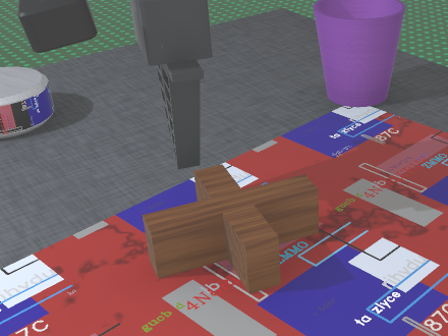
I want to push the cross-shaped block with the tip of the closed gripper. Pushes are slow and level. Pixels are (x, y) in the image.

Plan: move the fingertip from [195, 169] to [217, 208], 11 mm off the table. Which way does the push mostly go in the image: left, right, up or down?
down

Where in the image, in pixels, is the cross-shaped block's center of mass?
[234, 224]

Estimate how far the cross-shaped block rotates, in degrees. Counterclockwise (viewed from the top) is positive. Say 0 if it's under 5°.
0
